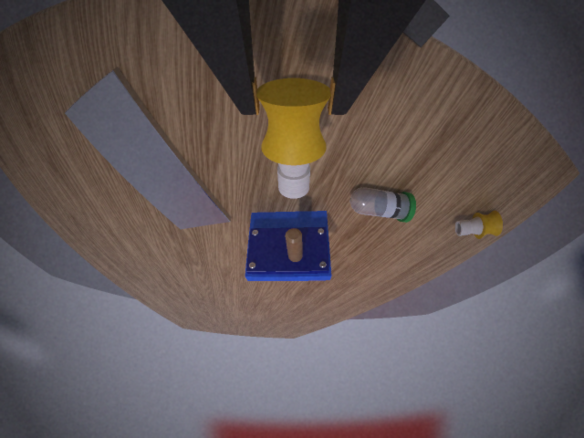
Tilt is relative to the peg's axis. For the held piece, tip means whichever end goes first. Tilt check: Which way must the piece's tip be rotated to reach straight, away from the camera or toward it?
The tip must be rotated 4.2° away from the camera.
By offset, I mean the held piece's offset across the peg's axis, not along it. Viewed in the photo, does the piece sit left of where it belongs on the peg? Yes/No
No
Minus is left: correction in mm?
-3 mm
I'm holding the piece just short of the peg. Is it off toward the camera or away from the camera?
It's off away from the camera.
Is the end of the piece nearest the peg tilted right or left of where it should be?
left
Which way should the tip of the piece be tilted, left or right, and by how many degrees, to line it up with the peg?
Right, 2.6 degrees
